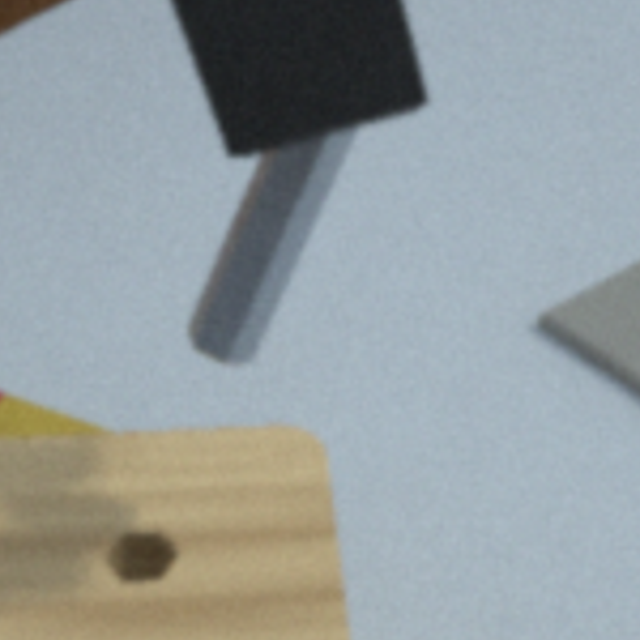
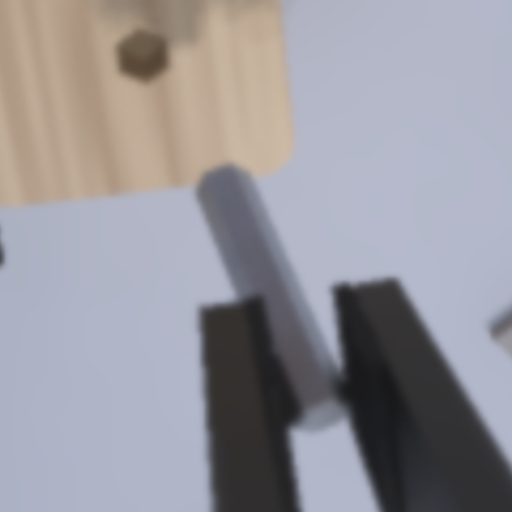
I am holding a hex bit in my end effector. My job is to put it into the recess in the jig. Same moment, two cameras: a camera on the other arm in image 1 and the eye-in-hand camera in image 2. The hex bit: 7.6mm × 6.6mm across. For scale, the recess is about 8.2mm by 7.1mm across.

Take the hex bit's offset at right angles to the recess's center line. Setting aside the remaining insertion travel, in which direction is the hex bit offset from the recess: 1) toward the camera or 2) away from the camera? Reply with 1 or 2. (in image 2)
2
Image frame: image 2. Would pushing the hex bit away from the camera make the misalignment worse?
Yes
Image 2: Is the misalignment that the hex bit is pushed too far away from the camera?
Yes
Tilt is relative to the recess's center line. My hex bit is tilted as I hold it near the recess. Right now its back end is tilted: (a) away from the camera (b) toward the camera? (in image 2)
a
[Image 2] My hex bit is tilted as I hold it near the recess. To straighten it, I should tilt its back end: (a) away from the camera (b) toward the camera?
b
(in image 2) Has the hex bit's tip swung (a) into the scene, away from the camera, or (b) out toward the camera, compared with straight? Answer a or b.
b
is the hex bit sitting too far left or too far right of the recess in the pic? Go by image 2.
too far right
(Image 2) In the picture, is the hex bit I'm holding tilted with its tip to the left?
Yes
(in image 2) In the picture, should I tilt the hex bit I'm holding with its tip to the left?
No
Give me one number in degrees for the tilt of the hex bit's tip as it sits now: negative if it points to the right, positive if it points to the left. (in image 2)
+13°
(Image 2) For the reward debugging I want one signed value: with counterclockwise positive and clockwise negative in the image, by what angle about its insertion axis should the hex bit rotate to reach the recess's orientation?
22°
